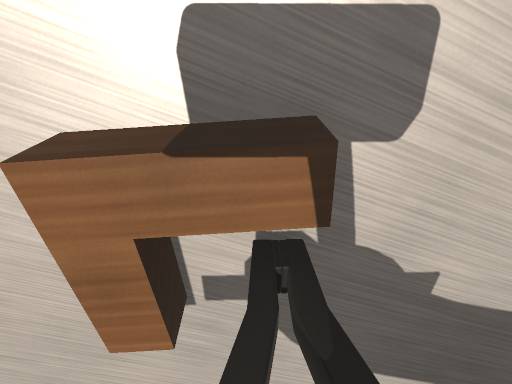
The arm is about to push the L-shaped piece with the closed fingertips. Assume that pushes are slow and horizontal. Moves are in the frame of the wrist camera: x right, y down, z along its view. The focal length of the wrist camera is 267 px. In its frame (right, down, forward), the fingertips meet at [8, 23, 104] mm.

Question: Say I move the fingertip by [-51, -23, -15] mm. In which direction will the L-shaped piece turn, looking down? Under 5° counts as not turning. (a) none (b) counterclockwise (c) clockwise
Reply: a
